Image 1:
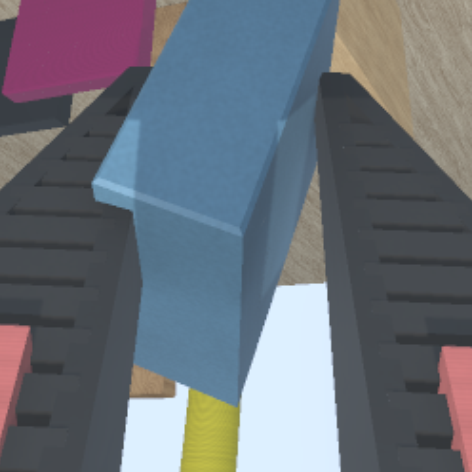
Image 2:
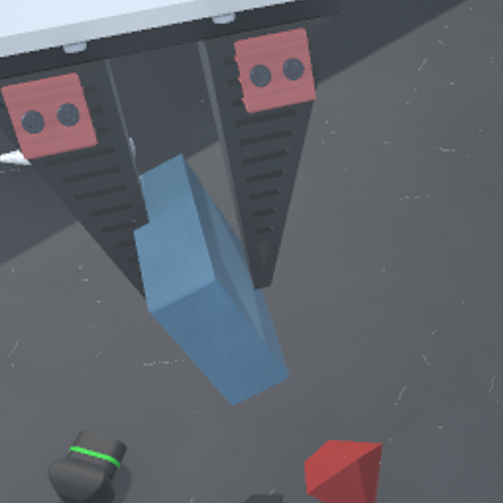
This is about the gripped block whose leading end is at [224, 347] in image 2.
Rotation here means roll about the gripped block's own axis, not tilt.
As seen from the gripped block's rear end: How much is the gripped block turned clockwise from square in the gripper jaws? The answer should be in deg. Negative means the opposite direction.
18.4
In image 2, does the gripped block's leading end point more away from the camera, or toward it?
Toward
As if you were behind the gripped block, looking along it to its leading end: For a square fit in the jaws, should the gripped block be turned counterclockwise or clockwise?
Counterclockwise
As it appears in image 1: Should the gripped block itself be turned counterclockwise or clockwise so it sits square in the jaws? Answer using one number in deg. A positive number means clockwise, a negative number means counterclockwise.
-18.4
